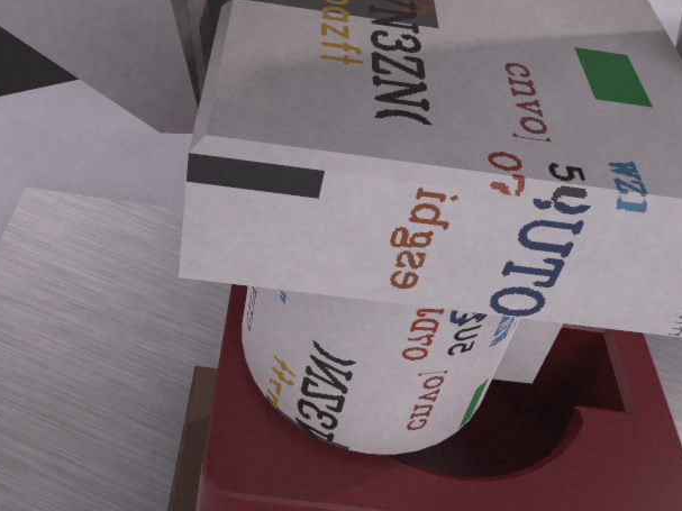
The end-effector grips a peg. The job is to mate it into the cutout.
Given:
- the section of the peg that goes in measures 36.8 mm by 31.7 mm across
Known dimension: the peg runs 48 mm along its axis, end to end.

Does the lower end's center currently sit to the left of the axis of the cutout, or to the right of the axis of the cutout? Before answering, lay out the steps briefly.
Lower end at [365, 343], cutout at [446, 343]
Gap along the axis ≈ 0.4 mm
Pushed straight in, it lands at [364, 345]
Its miss has a component of 77.3 px to the left
Scale that way ≈ 7.85 px/mm
Offset = 77.3 / 7.85 = 9.8 mm
Answer: left

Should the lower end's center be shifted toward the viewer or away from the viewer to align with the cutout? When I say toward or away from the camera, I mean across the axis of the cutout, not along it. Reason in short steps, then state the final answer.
Lower end at [365, 343], cutout at [446, 343]
Gap along the axis ≈ 0.4 mm
Pushed straight in, it lands at [364, 345]
Its miss has a component of 31.9 px toward the viewer
Scale that way ≈ 6.03 px/mm
Offset = 31.9 / 6.03 = 5.3 mm
Answer: away

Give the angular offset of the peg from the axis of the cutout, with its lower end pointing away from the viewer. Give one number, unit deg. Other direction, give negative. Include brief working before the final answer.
Lower end at [365, 343]
30 mm back along its center line: [418, 169]
If it were straight, that would be at [418, 166]
The difference has a component of 2.5 px toward the viewer
At about 5.83 px/mm, that's 2.5 / 5.83 = 0.4 mm
Its rear end leans asin(0.4 / 30) = 1° that way, so its lower end points away from the viewer
Answer: 1

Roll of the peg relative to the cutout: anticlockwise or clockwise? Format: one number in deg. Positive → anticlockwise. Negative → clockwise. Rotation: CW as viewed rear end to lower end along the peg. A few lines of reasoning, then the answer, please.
Across its lower end, its midline runs from [230, 327] to [495, 358]
Matched to the cutout, that would run from [231, 325] to [495, 360]
So it's rolled about 1° anticlockwise
Answer: 1

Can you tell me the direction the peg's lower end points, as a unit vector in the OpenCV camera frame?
[-0.16, 0.78, 0.60]

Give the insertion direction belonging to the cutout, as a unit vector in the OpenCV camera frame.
[-0.16, 0.79, 0.59]
